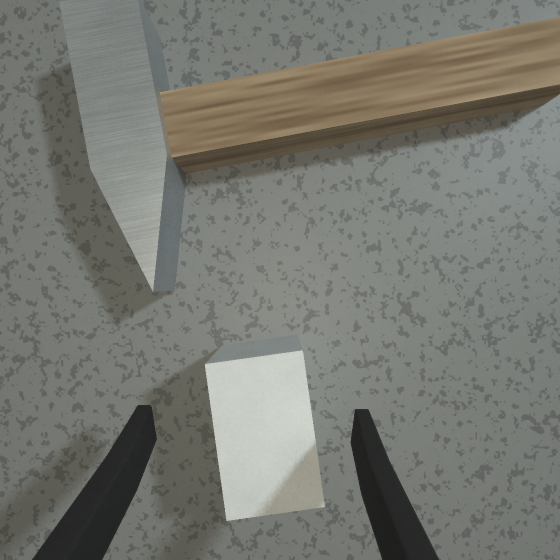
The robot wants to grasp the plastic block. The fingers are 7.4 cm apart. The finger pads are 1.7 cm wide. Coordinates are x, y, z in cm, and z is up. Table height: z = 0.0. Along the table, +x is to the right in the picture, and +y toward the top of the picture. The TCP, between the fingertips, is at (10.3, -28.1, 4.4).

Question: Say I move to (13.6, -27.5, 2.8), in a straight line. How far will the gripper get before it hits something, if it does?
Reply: About 2.2 cm

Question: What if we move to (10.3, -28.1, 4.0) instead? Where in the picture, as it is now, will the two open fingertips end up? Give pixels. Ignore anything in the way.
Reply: (158, 418) and (350, 422)

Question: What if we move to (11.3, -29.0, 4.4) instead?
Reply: (181, 448) and (379, 451)
